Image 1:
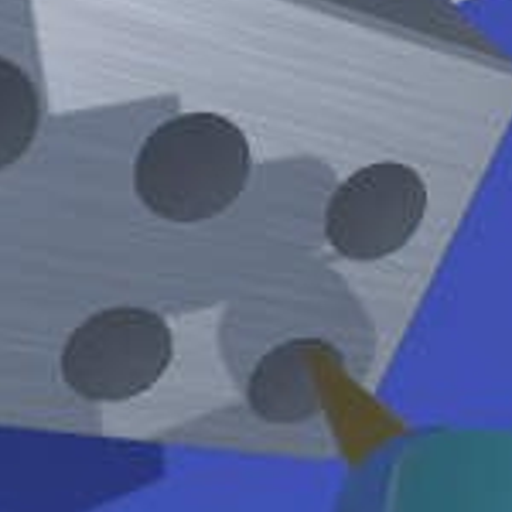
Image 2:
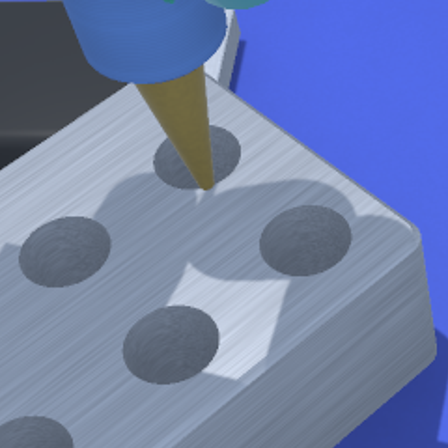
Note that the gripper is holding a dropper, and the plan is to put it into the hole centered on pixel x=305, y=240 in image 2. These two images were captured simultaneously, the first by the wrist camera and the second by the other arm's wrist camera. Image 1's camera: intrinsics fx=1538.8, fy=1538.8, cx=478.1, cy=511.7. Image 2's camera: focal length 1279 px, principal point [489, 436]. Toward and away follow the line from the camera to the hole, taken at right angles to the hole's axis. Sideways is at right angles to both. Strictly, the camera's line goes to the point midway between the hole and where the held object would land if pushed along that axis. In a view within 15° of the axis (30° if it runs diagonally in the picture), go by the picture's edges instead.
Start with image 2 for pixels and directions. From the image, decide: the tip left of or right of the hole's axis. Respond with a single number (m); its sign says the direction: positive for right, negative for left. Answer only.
-0.0100
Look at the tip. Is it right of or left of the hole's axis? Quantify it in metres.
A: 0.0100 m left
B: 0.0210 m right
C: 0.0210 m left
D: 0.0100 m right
A
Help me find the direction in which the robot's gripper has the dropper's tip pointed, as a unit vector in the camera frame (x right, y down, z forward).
[0.05, 0.53, 0.85]
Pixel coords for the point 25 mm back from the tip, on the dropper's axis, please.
[152, 25]
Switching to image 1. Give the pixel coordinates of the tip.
[311, 355]
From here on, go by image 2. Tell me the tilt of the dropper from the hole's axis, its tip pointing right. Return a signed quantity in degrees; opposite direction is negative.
0.0
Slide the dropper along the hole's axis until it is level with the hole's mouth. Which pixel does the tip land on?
[223, 234]
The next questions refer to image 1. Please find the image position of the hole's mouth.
[296, 381]
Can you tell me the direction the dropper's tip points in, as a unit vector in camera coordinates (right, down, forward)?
[-0.46, -0.62, 0.63]
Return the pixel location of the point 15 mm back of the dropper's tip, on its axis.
[370, 438]
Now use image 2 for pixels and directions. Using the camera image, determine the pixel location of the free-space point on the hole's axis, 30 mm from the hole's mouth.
[259, 62]
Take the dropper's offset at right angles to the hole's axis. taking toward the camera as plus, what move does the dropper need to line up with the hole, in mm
+4.8 mm
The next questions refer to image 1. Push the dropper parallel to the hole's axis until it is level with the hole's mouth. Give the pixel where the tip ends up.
[277, 307]
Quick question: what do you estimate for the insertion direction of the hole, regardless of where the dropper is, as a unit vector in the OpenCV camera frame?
[-0.46, -0.62, 0.63]
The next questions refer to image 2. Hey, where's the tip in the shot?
[206, 184]
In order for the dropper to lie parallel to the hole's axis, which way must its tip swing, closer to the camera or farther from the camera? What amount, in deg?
0.0°
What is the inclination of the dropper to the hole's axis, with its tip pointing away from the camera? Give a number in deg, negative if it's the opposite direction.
0.0
